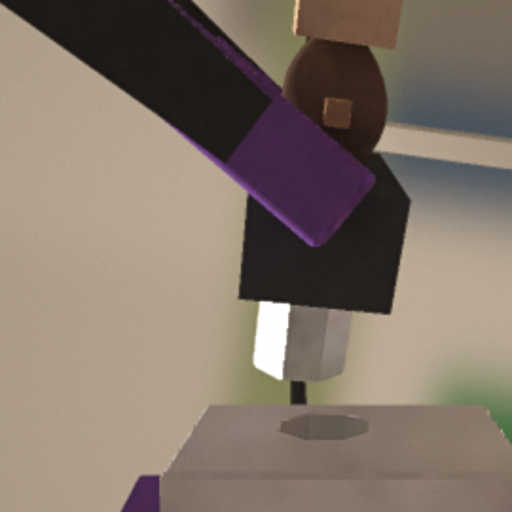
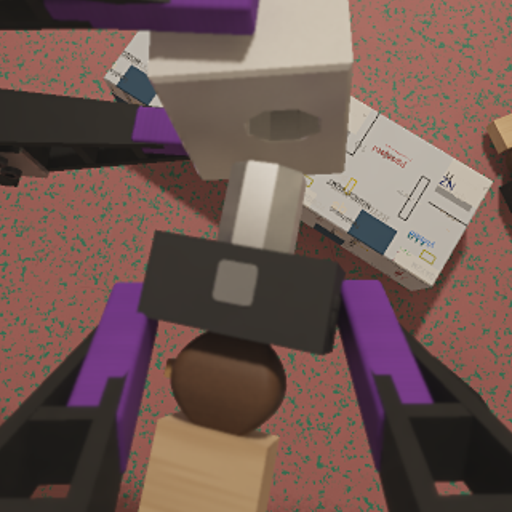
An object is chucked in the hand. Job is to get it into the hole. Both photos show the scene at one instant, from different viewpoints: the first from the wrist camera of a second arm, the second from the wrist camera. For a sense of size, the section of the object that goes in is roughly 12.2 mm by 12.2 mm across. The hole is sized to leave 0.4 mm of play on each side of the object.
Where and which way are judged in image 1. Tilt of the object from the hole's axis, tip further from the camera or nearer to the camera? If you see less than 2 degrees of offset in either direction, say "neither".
Further
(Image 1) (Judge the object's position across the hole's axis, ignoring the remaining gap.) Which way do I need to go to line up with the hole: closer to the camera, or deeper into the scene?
Deeper into the scene.
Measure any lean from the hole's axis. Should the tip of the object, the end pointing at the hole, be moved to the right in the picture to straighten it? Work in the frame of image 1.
Yes
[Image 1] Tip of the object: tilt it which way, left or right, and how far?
7° to the right
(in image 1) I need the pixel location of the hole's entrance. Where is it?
[325, 425]
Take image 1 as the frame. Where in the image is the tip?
[298, 362]
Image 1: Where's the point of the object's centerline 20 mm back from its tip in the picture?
[316, 223]
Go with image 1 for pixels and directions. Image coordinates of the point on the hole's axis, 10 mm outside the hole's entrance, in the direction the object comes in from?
[324, 357]
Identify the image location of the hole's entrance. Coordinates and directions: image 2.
[282, 127]
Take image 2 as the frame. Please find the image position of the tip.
[270, 171]
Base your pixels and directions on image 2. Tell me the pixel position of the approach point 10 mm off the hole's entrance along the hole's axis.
[284, 179]
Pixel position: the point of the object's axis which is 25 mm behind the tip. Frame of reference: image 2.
[241, 319]
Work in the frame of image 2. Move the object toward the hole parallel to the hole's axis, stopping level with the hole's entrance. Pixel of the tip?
[268, 119]
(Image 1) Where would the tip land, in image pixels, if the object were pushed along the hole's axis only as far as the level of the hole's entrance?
[299, 429]
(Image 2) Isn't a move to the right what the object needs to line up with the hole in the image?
Yes
